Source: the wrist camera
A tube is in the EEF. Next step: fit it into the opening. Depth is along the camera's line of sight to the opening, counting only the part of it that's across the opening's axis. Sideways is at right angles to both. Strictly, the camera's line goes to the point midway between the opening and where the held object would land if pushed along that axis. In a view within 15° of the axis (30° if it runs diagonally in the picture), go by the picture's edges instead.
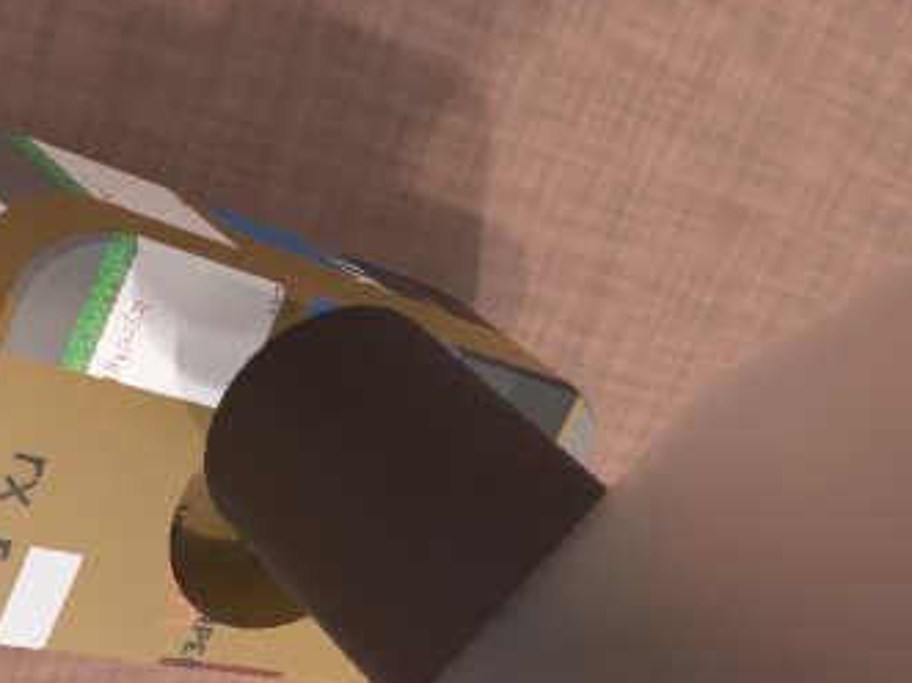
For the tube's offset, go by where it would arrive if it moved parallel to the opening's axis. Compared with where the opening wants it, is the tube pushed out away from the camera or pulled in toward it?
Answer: Pulled in
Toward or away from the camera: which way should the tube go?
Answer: Away from the camera
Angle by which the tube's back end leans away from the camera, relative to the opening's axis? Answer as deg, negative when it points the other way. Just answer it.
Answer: 4.3
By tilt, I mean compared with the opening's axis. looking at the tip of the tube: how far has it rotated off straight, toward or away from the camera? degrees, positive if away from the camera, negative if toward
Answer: -4.3°
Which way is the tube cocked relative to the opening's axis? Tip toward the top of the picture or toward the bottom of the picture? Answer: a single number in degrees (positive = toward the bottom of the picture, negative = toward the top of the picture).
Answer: -1.4
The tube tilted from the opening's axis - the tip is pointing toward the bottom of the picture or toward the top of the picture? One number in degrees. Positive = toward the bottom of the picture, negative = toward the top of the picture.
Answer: -1.4
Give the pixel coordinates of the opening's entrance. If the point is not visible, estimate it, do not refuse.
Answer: (287, 522)
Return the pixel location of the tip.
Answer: (331, 430)
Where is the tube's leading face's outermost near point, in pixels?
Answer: (255, 352)
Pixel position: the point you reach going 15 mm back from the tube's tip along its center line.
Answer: (410, 508)
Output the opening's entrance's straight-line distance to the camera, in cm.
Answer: 19.6 cm
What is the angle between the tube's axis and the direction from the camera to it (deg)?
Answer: 44.3°
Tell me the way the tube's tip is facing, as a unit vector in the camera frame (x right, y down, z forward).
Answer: [-0.61, -0.57, 0.54]
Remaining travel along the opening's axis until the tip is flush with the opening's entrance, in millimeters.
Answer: 13 mm
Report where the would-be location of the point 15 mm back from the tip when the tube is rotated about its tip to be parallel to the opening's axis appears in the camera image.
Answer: (407, 499)
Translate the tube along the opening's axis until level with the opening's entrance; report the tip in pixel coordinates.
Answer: (271, 376)
